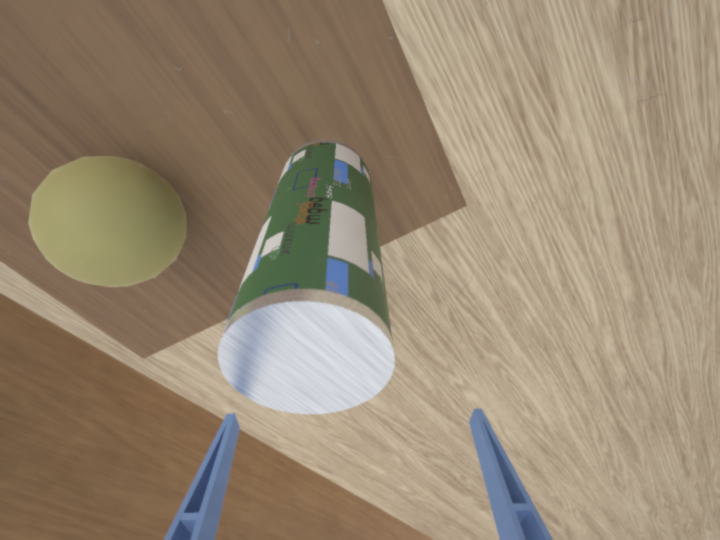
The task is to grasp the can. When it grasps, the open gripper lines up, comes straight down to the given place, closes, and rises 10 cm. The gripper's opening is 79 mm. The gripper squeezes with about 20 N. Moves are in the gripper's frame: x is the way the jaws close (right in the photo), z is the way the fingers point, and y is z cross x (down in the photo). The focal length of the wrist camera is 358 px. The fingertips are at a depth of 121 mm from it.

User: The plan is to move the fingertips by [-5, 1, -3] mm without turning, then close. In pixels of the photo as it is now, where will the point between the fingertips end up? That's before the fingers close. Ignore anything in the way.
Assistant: [341, 426]

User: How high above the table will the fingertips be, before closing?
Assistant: 140 mm

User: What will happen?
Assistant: The fingers miss it, and close on air.

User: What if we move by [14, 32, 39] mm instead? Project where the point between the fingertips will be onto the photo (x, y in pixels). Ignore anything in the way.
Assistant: [383, 377]

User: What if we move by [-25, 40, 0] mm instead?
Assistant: [292, 473]
